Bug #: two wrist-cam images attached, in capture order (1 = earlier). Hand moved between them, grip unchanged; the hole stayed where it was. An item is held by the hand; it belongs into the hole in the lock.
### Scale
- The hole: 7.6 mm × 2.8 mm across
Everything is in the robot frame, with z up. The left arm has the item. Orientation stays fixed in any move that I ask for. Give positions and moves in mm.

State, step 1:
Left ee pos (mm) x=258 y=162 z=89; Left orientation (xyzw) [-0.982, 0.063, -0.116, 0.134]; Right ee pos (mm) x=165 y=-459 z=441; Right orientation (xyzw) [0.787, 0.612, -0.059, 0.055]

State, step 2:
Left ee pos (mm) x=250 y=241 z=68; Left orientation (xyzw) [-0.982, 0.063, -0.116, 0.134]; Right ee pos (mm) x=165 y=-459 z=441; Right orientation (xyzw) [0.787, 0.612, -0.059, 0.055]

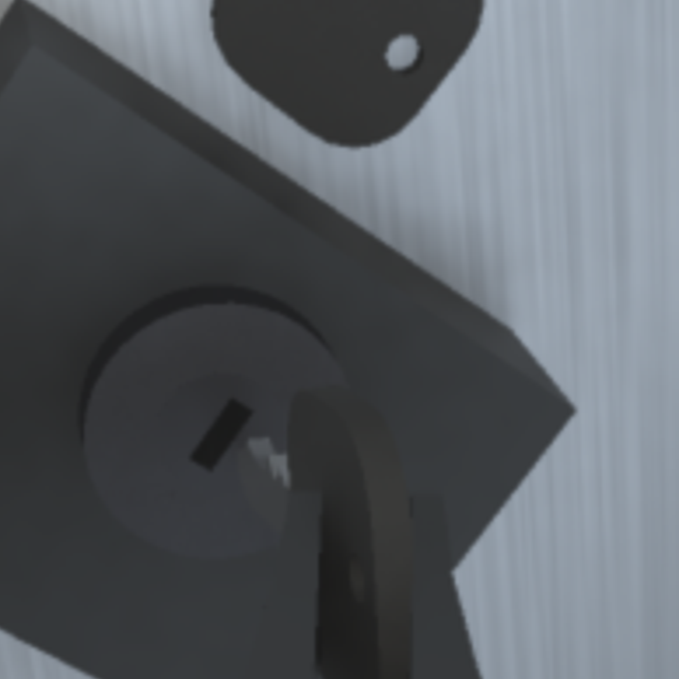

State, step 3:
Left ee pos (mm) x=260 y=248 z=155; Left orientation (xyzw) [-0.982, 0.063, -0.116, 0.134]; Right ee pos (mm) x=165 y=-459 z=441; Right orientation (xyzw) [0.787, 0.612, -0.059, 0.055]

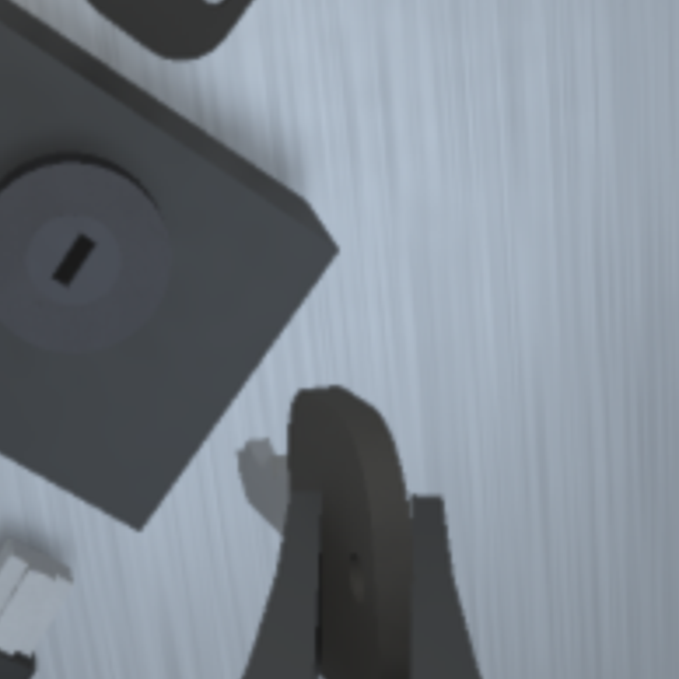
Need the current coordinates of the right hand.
x=165 y=-459 z=441
